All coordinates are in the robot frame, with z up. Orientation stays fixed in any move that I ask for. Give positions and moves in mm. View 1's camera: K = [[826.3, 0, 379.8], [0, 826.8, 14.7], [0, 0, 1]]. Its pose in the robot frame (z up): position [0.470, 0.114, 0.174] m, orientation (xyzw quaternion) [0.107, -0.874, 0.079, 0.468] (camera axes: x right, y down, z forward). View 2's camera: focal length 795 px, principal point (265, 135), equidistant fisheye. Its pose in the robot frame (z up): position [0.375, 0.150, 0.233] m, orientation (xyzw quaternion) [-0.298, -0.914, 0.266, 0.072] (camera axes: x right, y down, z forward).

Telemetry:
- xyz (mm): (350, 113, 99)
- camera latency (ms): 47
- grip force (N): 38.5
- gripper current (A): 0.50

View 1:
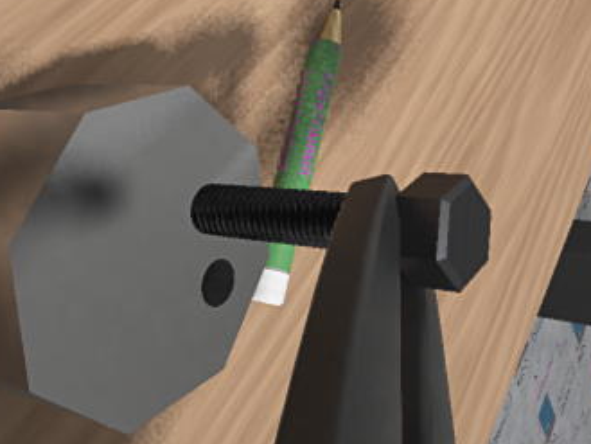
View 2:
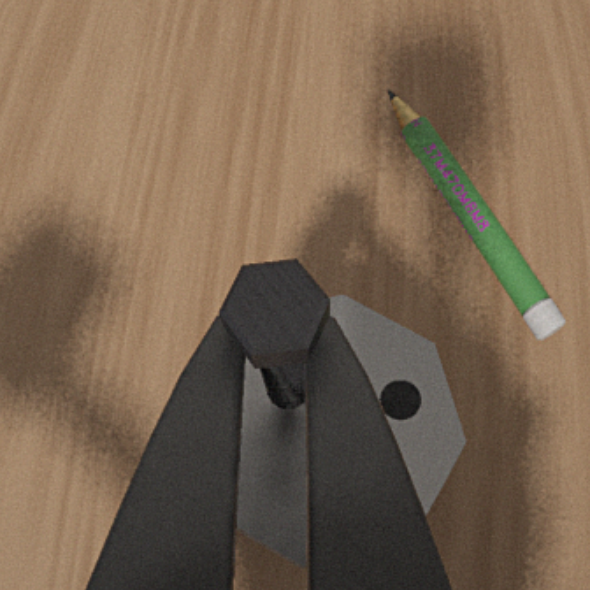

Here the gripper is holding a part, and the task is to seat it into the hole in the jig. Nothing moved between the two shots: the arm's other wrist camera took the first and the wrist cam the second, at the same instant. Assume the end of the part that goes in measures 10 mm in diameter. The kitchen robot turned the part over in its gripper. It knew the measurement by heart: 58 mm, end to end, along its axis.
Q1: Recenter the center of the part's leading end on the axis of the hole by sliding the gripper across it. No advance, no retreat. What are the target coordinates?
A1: (327, 129, 99)
